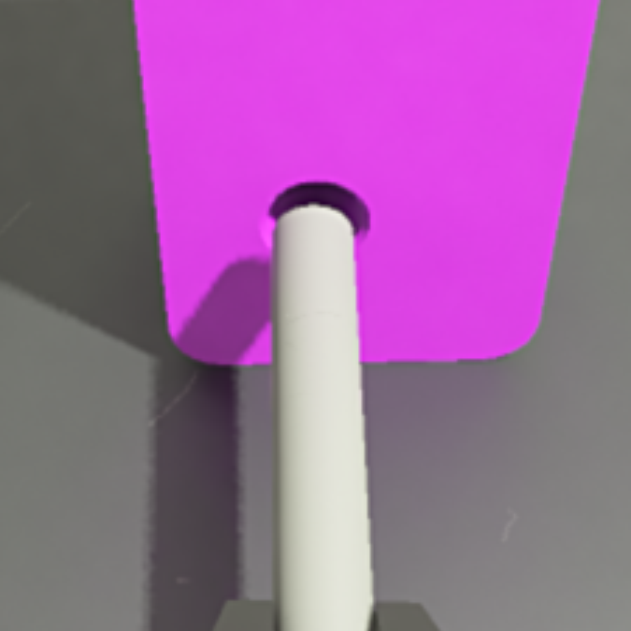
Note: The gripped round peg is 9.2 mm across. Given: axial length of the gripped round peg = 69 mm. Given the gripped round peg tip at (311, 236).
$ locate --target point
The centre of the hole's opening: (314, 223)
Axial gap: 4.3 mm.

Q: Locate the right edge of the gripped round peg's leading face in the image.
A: (352, 234)

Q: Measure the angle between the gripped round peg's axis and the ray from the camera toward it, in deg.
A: 45°

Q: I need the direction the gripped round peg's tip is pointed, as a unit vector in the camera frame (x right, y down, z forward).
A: [0.04, -0.80, 0.60]

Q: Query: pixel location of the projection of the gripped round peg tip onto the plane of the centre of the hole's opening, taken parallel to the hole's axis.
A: (310, 210)

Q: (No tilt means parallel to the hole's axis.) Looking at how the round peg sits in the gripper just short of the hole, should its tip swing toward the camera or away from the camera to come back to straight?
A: Its tip should swing 3° away from the camera.

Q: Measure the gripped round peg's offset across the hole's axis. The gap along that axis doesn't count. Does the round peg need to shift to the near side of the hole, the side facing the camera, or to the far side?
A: far

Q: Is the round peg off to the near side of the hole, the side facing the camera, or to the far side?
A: near

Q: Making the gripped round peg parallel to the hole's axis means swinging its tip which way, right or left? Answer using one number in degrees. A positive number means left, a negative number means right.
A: 0

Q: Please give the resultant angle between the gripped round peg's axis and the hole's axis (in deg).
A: 3°
